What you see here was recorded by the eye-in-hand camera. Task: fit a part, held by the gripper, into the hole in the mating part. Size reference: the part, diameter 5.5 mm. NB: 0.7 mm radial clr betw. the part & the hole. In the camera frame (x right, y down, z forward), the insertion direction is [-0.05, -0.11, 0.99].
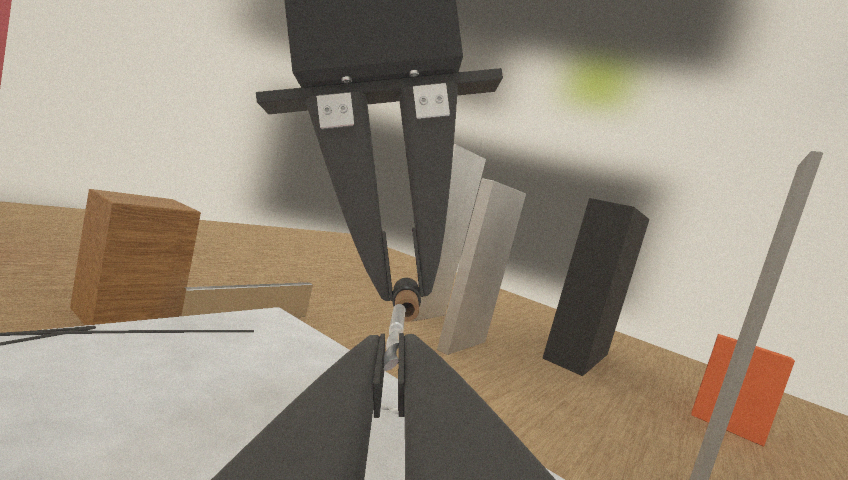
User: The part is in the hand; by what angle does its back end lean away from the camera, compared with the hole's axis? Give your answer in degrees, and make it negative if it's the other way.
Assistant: 1

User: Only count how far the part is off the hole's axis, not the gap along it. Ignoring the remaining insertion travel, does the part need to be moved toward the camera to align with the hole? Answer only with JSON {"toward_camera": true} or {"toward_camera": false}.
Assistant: {"toward_camera": false}

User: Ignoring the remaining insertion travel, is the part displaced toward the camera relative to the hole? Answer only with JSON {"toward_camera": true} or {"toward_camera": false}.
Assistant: {"toward_camera": true}

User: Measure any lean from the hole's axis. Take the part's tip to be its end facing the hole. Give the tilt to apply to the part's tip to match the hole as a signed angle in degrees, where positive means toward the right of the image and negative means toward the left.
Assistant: -2°

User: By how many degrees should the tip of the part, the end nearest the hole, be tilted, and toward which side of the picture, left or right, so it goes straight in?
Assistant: 2° to the left

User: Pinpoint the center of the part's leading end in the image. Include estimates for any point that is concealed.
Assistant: (399, 309)

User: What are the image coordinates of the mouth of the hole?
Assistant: (407, 309)

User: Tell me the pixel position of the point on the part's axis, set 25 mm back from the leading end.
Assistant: (396, 328)

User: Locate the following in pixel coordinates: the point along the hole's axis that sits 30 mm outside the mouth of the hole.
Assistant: (407, 332)

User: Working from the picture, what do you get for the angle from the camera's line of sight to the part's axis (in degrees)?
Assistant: 17

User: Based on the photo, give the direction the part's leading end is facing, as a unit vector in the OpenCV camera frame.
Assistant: [-0.01, -0.13, 0.99]

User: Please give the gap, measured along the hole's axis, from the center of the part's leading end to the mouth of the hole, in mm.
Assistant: 2.9

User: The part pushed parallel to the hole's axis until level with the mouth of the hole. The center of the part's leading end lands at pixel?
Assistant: (399, 307)
